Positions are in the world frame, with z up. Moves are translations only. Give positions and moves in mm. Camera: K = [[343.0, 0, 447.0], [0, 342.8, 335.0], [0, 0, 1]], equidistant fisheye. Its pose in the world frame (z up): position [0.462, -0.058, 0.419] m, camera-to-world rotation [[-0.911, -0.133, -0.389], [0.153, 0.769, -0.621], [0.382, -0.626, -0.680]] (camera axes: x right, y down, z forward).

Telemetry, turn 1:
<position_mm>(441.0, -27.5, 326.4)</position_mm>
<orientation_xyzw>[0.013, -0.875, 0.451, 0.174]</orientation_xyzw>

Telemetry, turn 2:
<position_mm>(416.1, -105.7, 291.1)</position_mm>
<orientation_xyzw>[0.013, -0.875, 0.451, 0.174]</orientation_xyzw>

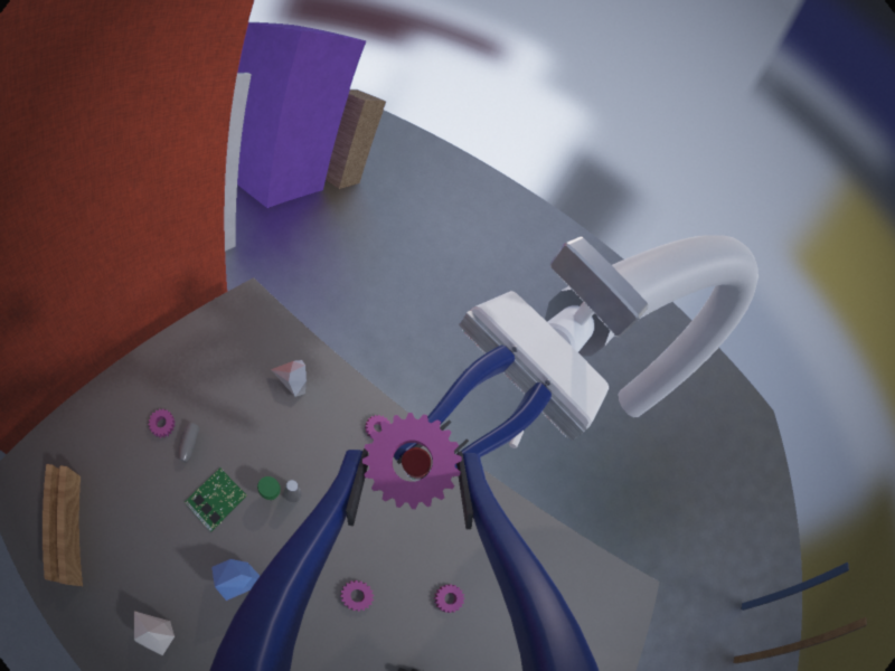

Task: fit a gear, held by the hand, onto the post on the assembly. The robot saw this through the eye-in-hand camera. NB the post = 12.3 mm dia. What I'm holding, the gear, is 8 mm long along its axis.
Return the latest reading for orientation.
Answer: [0.013, -0.875, 0.451, 0.174]
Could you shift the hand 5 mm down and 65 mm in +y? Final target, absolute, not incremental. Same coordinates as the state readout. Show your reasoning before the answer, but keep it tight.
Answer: Now at (416.1, -105.7, 291.1)
Move by (0.0, 65.0, -5.0)
x: 416.1 + 0.0 = 416.1
y: -105.7 + 65.0 = -40.7
z: 291.1 - 5.0 = 286.1
Answer: (416.1, -40.7, 286.1)
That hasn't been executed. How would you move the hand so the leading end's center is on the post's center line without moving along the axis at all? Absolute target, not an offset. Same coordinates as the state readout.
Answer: (414.6, -105.9, 291.7)
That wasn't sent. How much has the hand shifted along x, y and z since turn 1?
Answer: (-24.9, -78.2, -35.3)
